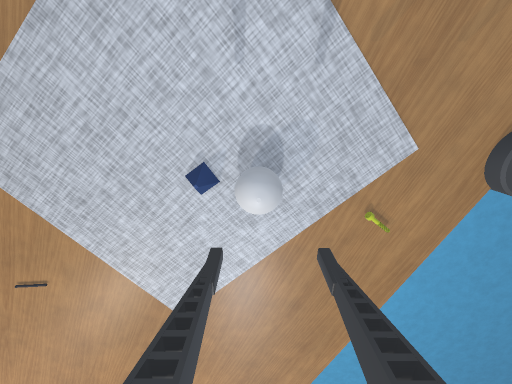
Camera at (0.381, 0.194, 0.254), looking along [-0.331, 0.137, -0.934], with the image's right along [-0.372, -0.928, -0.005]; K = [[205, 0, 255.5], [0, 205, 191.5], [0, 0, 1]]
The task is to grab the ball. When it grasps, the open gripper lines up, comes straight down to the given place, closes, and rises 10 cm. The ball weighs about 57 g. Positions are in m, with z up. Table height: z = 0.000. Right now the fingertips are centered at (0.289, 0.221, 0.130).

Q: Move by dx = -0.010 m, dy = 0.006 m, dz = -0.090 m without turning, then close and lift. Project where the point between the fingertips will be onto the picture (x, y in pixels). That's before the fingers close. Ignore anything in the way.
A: (263, 212)

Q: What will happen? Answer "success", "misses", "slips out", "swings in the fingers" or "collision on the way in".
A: slips out
